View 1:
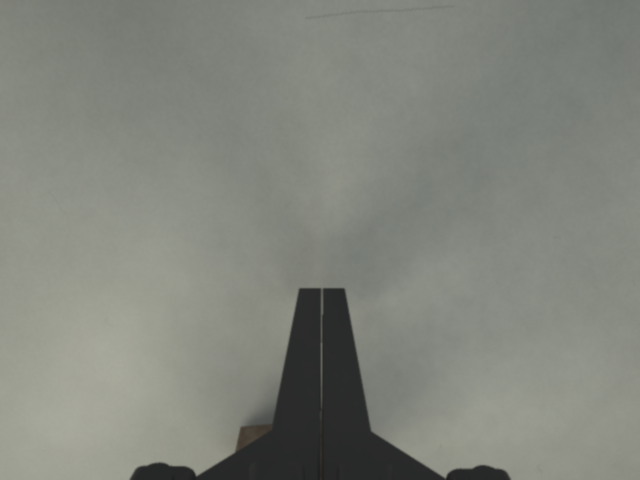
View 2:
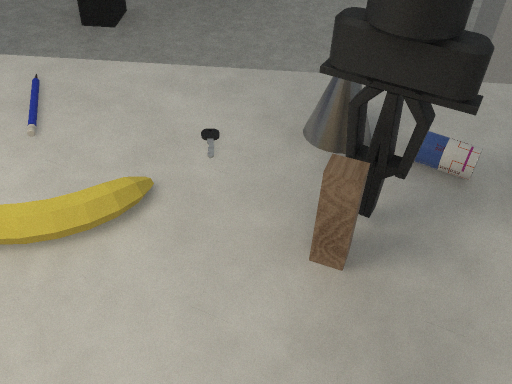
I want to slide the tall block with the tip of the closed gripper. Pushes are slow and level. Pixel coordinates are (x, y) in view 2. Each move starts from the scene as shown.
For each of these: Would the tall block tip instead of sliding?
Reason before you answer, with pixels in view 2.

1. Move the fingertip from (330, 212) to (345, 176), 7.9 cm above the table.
Center of mass: (337, 214)
The push is 7.9 cm up, and the edge of the base is 1.2 cm past the center of mass.
Tipping takes table friction over about 0.2, and most tables have more.
Answer: Yes

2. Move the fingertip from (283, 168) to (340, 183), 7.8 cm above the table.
Center of mass: (337, 214)
The push is 7.8 cm up, and the edge of the base is 1.5 cm past the center of mass.
Tipping takes table friction over about 0.2, and most tables have more.
Answer: Yes
